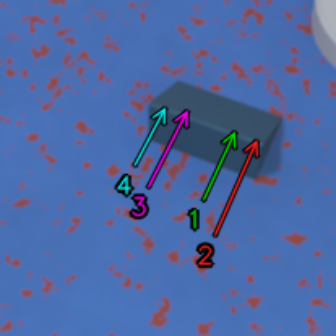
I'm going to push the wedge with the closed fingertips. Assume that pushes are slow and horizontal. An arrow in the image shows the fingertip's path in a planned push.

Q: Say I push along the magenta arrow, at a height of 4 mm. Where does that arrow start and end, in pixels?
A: From (148, 186) to (186, 112)

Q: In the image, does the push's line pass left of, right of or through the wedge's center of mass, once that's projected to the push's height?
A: Left of it

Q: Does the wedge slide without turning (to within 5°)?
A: No.
